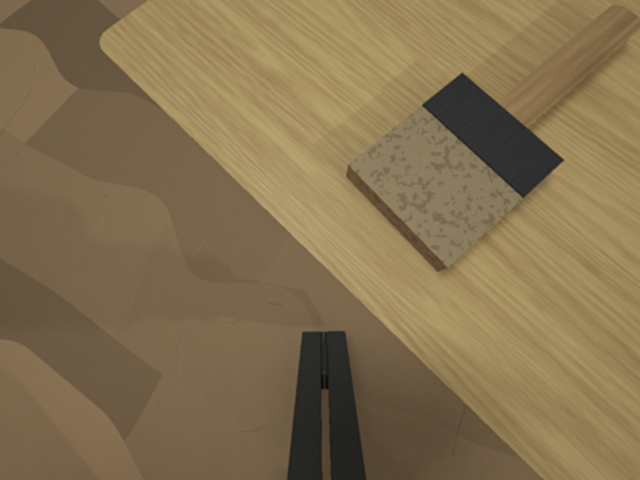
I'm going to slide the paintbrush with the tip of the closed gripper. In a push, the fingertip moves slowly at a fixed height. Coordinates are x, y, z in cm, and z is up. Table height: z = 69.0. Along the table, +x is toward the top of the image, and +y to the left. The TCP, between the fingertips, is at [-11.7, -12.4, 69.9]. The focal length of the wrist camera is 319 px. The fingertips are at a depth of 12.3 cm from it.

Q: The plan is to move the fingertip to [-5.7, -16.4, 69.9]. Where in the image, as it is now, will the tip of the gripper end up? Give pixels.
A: [415, 194]

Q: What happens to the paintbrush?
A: It slides along with almost no turn.

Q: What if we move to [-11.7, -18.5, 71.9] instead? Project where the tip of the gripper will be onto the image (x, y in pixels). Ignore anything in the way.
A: [512, 342]
